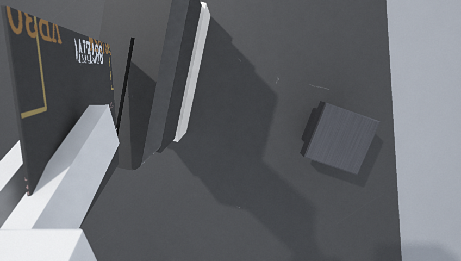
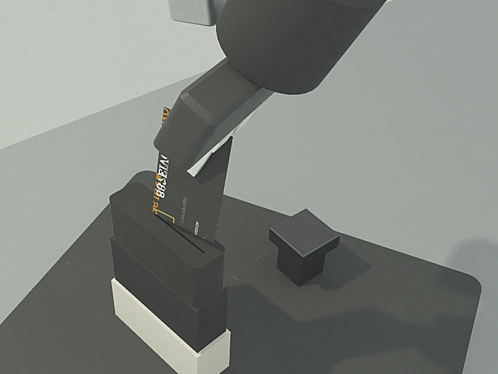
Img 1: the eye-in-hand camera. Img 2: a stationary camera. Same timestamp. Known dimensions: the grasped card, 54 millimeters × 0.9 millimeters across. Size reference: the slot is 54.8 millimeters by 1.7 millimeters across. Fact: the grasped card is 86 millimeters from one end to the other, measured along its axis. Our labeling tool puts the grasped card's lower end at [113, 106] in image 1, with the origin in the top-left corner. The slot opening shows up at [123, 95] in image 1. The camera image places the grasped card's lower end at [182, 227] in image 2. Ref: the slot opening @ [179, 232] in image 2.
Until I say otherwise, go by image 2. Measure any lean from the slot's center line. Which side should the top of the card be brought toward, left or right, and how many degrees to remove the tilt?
Left, 8°

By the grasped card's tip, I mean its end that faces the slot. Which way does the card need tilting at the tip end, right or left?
Right

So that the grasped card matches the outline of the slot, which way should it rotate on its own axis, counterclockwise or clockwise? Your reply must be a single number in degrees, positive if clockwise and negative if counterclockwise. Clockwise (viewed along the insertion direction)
13

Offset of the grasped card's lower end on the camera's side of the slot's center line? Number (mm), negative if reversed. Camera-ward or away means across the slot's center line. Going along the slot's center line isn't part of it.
3.8

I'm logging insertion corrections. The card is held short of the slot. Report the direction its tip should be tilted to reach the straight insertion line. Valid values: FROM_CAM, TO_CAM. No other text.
FROM_CAM
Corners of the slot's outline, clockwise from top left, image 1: [130, 38], [134, 39], [115, 148], [112, 147]
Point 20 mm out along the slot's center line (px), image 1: [106, 97]
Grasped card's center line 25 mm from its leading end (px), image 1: [101, 113]
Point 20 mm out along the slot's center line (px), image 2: [178, 212]
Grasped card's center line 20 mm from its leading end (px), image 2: [186, 204]
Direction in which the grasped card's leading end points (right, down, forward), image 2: [-0.16, 0.83, 0.53]
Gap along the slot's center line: 9.1 mm
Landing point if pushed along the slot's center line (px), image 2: [183, 236]
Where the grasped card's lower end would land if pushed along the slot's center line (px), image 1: [121, 104]
